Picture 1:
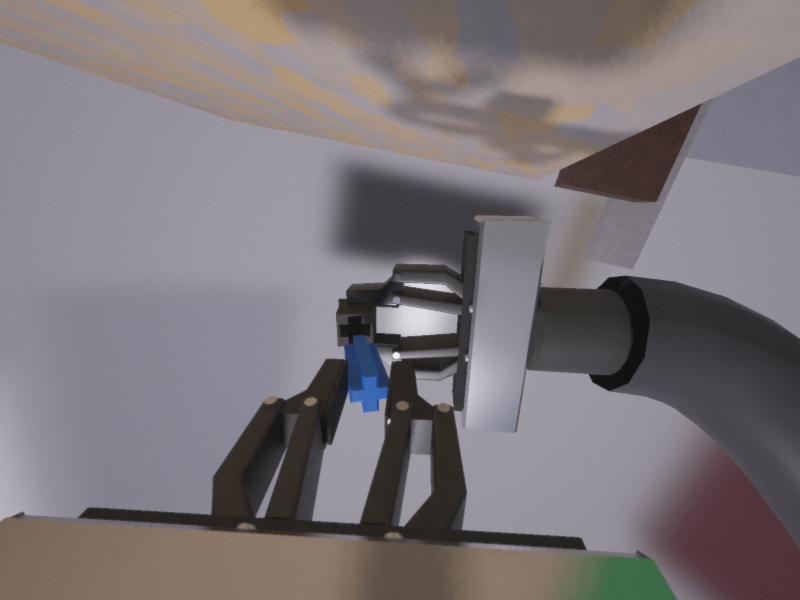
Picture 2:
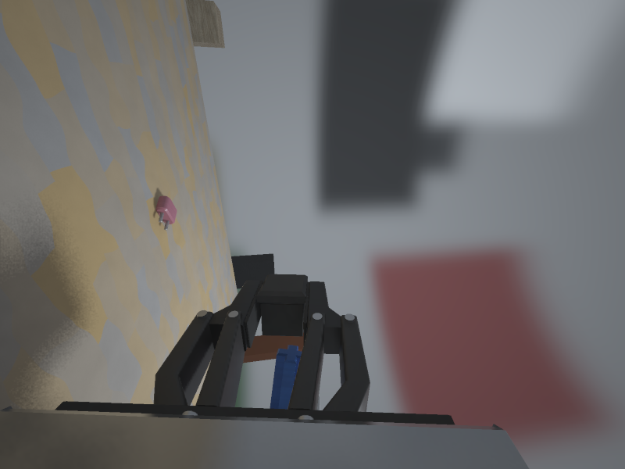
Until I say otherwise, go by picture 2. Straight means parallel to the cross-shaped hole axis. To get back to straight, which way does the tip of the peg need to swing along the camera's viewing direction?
Toward the camera
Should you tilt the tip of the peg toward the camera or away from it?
toward
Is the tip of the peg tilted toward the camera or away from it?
away
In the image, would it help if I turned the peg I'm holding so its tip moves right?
No
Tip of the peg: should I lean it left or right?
Left.
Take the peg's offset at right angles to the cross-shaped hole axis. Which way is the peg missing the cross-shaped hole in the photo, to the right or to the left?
It's missing it to the right.
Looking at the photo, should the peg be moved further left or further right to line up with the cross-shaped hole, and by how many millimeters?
Further left, 4 mm
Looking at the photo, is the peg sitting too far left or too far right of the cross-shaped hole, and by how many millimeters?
Too far right, 4 mm
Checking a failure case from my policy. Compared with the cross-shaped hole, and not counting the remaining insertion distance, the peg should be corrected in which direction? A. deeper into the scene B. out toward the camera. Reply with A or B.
A
